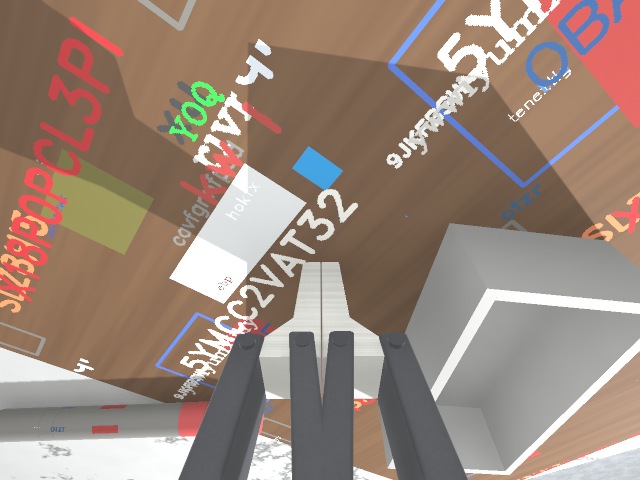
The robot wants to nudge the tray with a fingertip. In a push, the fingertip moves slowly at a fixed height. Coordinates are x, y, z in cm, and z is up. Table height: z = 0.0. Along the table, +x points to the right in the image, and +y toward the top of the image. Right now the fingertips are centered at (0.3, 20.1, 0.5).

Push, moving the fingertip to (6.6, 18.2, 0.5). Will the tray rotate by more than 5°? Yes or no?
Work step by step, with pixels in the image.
The push goes from (321, 283) to (474, 317).
In the image, it goes mostly right.
The center of mass is at (480, 359). Projected to the push's height, it's at (473, 344).
The push's line passes above the center of mass.
Pushing right, above the center of mass, turns it clockwise.
Answer: Yes
